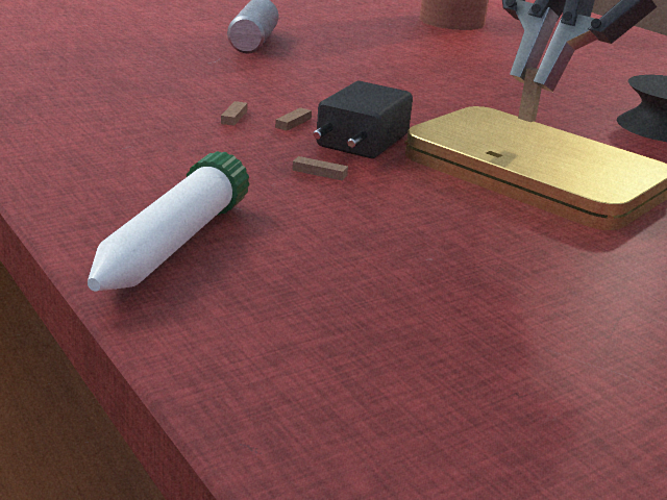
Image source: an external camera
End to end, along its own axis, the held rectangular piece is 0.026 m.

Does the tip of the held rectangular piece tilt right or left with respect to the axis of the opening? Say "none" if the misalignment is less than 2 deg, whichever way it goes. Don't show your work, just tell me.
none
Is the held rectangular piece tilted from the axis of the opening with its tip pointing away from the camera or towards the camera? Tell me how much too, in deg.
0 deg
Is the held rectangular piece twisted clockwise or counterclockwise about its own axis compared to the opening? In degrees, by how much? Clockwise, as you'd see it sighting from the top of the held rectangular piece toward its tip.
Can't tell exactly from this view: somewhere between 22 deg clockwise and 11 deg counterclockwise. I'd look again from closer, or from another side.
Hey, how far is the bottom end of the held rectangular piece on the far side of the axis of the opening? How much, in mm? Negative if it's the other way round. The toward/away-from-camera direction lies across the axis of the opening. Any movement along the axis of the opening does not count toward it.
25
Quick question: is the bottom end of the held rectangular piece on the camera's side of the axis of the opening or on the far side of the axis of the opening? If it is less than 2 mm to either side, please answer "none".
Far side
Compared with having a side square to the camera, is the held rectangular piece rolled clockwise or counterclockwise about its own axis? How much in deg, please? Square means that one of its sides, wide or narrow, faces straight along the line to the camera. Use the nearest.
Hard to tell from this view: somewhere between 45 deg clockwise and 13 deg clockwise. A closer look or another angle would help.
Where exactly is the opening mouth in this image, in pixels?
(494, 154)
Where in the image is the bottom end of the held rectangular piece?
(526, 119)
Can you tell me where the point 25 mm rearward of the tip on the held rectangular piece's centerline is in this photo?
(535, 71)
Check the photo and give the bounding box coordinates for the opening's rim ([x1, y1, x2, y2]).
[484, 150, 503, 157]
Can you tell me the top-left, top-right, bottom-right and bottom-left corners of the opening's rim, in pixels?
(484, 153), (490, 150), (503, 155), (498, 157)
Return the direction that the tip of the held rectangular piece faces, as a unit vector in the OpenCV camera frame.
[-0.08, 0.88, 0.46]
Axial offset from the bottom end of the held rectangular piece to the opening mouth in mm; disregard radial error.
12 mm
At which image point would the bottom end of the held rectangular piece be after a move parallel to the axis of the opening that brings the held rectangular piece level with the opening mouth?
(522, 141)
